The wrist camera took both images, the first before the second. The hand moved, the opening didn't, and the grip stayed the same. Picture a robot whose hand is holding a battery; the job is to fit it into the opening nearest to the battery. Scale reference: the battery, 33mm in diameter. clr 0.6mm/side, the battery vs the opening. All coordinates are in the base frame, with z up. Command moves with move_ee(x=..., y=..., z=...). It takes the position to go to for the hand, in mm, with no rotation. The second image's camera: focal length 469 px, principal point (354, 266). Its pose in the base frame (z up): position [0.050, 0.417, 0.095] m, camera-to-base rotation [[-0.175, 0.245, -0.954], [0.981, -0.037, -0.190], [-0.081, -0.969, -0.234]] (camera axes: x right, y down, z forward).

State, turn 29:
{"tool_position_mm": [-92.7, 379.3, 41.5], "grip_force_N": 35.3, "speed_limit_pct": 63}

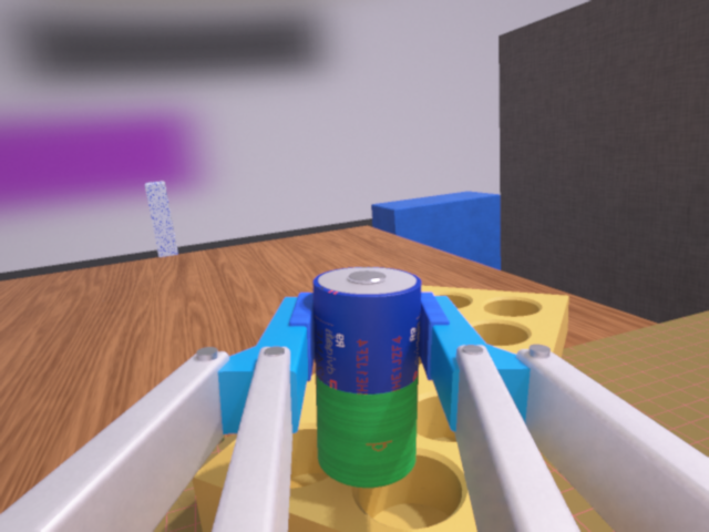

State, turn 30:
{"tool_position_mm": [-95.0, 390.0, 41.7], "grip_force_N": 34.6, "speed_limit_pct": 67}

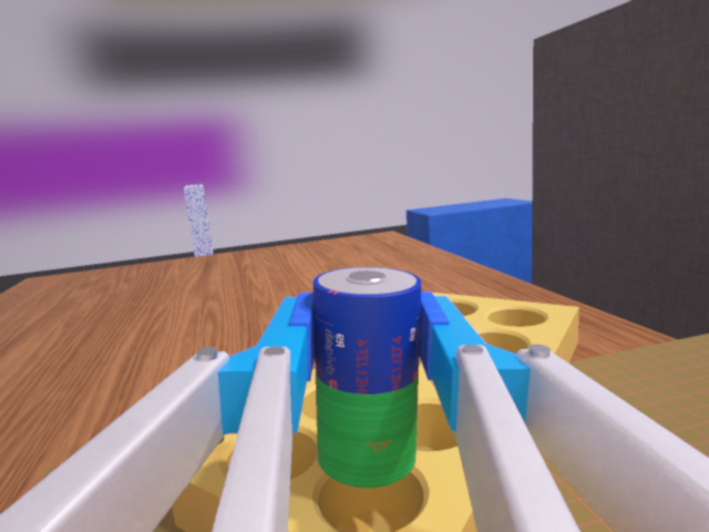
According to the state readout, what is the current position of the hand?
[-95.0, 390.0, 41.7]
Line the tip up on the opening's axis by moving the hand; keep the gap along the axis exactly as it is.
move_ee(x=-87.7, y=391.8, z=41.7)
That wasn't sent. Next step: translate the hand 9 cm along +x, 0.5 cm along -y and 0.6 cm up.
move_ee(x=-5.0, y=385.0, z=47.7)
